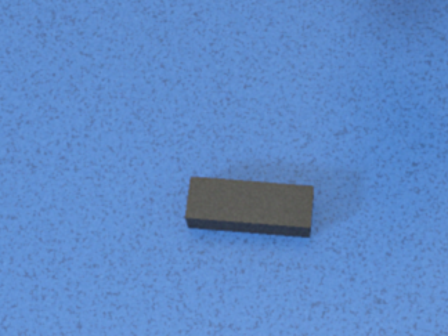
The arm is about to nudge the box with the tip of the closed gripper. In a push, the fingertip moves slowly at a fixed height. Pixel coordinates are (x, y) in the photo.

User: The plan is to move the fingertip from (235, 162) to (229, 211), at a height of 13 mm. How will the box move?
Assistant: It slides, and turns counterclockwise by about 35° (seen from above).
